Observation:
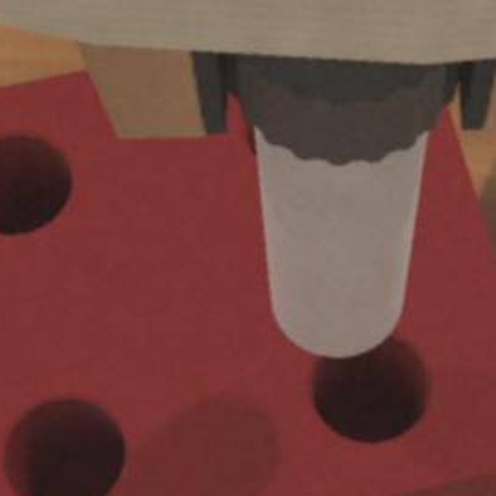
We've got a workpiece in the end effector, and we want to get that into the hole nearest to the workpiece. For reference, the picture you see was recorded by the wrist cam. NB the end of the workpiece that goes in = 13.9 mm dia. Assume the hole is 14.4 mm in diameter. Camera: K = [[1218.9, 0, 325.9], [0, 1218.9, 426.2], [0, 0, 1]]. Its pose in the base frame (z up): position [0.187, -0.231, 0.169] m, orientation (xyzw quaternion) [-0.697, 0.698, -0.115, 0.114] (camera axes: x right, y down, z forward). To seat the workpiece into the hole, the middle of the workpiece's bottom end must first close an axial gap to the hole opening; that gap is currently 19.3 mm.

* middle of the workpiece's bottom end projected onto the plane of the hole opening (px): (335,366)
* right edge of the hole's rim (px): (429,388)
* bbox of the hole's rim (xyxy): [310, 330, 428, 441]

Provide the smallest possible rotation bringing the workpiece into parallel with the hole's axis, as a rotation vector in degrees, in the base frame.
[0, 0, 0]
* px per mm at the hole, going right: 8.3

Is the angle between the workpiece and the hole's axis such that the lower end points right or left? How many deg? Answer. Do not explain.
0.0 deg

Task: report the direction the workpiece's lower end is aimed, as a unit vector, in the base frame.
[0.00, 0.00, -1.00]

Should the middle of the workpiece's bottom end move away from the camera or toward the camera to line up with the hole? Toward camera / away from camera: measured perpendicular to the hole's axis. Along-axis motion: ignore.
toward

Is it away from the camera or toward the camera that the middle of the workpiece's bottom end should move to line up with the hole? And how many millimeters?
2 mm toward

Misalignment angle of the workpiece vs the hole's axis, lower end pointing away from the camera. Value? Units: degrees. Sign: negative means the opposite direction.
0.0
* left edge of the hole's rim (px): (310,381)

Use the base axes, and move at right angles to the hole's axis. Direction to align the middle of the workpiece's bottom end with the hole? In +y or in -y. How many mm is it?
4 mm -y
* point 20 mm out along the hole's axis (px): (376,317)
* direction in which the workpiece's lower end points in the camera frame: [0.00, 0.32, 0.95]
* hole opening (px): (369,384)
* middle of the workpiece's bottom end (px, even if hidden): (337,300)
